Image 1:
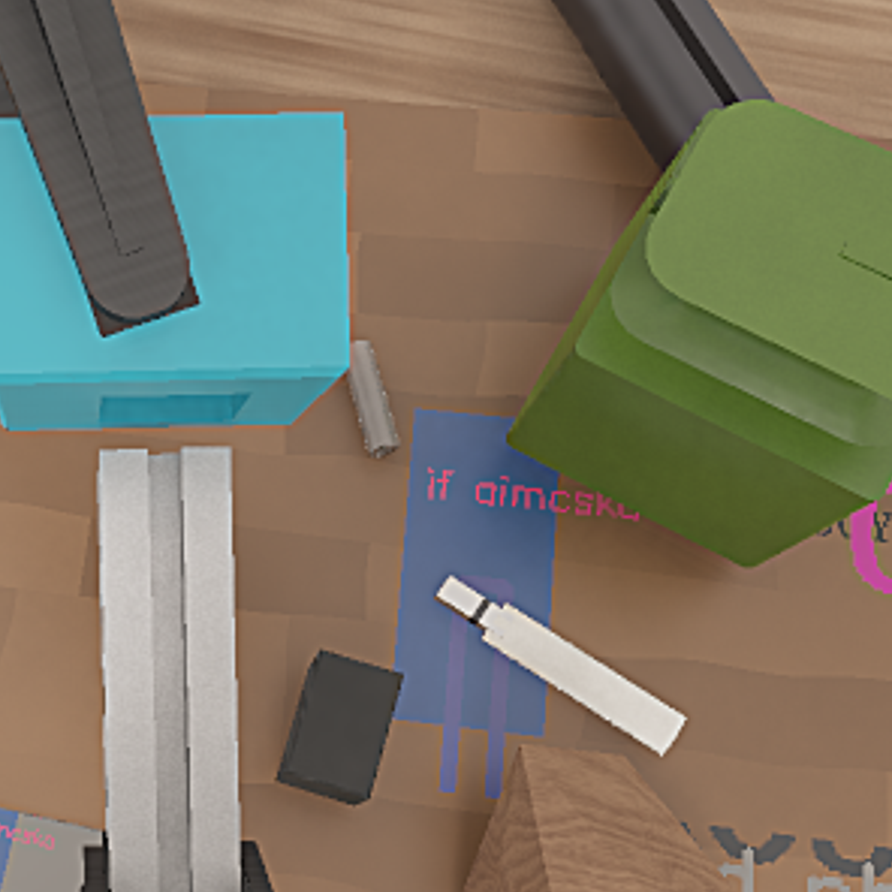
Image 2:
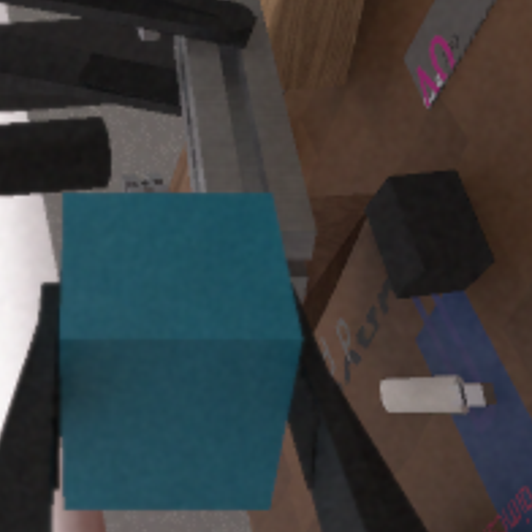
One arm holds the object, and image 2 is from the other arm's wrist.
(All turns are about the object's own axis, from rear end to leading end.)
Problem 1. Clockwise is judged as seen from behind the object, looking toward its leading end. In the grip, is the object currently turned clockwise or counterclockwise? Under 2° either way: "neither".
neither
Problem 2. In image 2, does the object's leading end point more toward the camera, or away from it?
toward
